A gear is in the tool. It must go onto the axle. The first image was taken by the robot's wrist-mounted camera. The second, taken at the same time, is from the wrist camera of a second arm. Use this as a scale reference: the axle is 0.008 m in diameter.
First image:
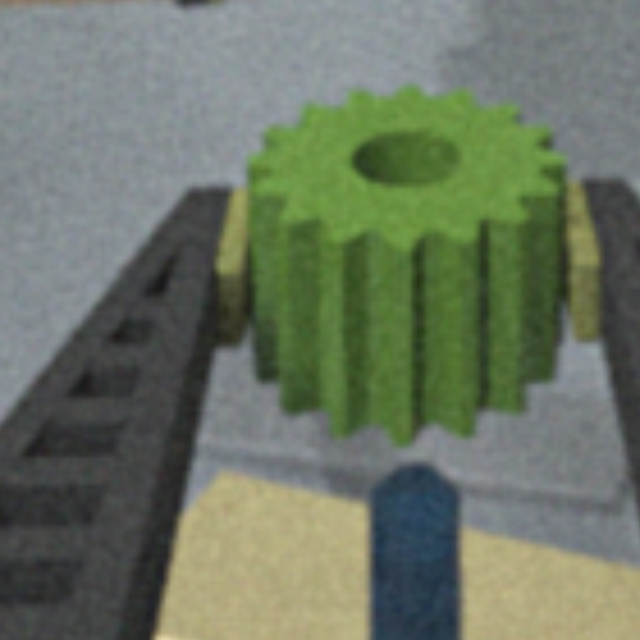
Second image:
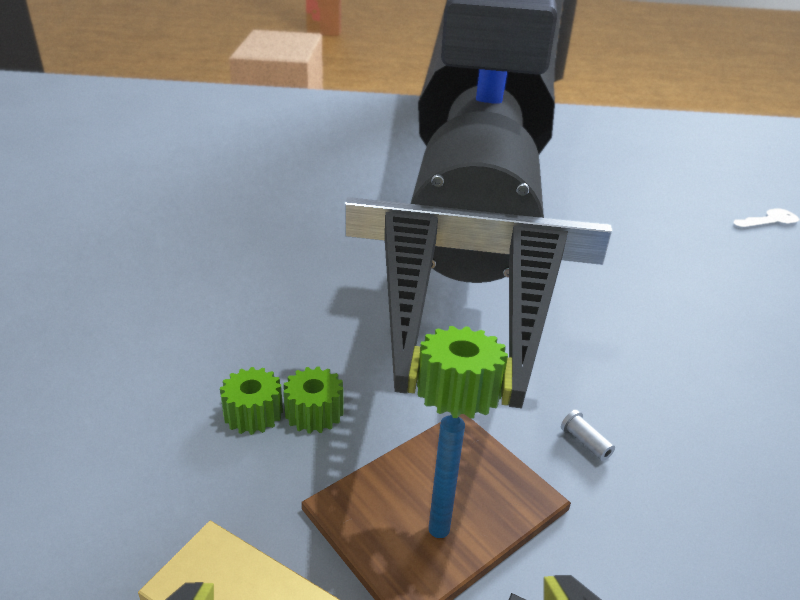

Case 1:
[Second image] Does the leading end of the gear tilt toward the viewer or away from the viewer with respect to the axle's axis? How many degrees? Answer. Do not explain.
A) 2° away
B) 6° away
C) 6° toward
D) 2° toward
C

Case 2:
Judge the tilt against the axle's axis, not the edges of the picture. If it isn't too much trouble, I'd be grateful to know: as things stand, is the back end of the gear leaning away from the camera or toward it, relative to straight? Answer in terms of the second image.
Away
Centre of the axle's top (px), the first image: [414, 477]
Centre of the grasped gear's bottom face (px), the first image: [407, 340]
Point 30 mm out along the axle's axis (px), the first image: [412, 120]
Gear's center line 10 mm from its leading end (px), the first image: [406, 226]
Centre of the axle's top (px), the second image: [453, 420]
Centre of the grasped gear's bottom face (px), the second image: [458, 391]
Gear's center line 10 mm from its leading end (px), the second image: [462, 365]
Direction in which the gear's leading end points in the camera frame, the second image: [-0.06, 0.87, 0.48]
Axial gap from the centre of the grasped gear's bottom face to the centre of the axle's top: 11.9 mm
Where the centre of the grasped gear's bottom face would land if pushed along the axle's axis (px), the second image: [455, 419]
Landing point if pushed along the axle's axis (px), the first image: [408, 482]

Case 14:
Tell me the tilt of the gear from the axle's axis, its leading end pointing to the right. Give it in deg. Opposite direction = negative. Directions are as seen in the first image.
0

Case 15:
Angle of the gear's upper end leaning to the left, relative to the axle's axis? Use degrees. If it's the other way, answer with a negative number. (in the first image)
0
